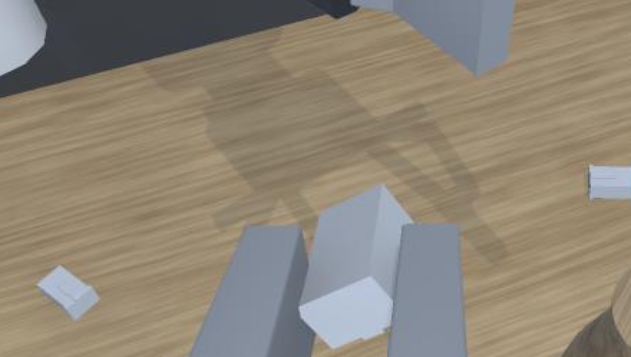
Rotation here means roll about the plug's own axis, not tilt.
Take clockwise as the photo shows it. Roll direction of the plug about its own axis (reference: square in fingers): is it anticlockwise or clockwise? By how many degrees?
28° anticlockwise
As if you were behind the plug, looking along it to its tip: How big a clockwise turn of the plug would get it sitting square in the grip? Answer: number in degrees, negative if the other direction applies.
28
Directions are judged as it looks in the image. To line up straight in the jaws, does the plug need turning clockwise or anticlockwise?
Clockwise
